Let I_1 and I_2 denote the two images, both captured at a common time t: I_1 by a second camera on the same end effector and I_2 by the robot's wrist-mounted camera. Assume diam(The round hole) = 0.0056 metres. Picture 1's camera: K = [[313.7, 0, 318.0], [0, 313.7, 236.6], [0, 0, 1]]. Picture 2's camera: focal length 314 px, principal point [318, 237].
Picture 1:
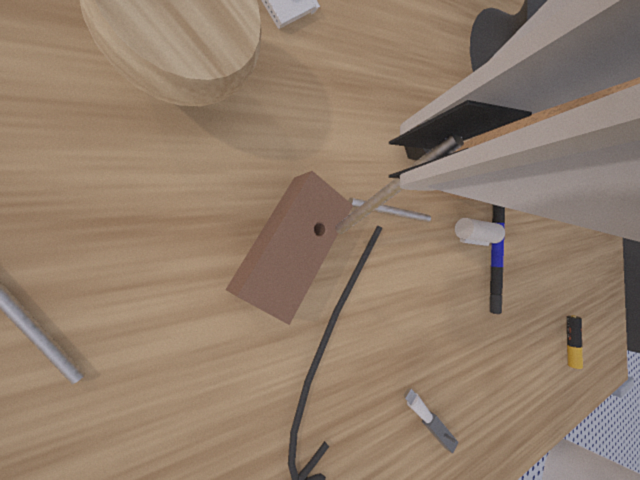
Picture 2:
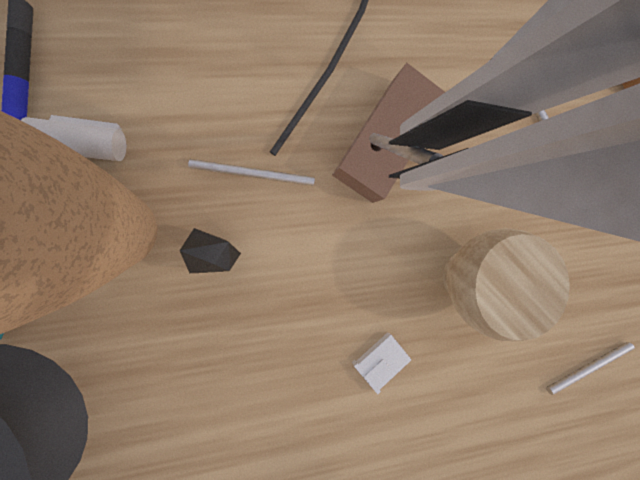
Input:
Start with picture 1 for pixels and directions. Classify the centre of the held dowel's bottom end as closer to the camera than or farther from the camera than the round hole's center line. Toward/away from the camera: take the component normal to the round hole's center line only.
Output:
Farther
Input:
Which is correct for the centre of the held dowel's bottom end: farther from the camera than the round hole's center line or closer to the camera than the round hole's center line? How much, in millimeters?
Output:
4 mm farther
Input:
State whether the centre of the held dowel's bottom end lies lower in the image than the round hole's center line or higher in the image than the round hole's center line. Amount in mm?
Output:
0 mm
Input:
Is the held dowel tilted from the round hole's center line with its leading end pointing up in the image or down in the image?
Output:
Down
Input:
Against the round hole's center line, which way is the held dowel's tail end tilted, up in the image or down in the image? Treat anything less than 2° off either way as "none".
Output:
Up
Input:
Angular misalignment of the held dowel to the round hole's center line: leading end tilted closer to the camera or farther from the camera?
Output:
Closer
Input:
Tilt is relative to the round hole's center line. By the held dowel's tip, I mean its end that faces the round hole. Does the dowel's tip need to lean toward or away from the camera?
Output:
It needs to lean away from the camera.
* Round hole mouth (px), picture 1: [320, 229]
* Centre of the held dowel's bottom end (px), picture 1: [339, 229]
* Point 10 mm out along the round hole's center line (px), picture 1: [333, 228]
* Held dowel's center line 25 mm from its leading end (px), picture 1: [379, 198]
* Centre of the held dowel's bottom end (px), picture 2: [374, 138]
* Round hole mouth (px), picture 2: [376, 144]
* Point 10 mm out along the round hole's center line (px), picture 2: [384, 137]
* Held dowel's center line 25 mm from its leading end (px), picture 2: [394, 146]
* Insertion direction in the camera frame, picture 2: [-0.16, 0.00, 0.99]
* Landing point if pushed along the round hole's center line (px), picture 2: [367, 144]
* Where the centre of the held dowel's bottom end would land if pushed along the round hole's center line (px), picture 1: [328, 229]
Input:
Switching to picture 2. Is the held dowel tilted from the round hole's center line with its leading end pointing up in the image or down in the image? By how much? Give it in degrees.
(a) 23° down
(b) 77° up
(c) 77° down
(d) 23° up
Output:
d
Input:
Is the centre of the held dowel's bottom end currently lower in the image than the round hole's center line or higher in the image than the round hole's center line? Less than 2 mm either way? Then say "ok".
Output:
ok
